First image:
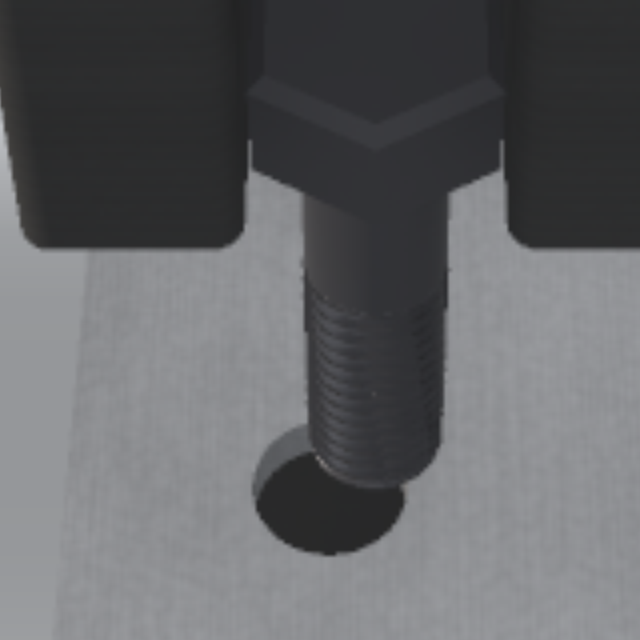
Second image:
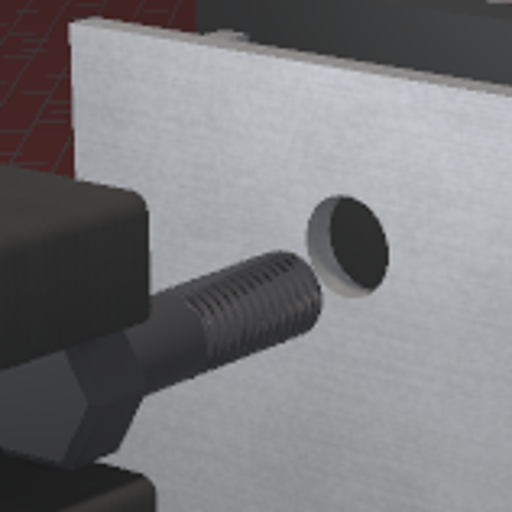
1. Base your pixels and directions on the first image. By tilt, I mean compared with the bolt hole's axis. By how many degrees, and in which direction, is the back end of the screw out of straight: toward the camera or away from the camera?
2°, away from the camera
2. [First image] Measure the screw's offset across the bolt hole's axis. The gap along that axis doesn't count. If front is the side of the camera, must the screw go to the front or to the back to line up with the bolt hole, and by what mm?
To the back, 1.0 mm.
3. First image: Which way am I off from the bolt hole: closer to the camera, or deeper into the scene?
Closer to the camera.
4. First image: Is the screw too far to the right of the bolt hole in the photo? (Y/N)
Y
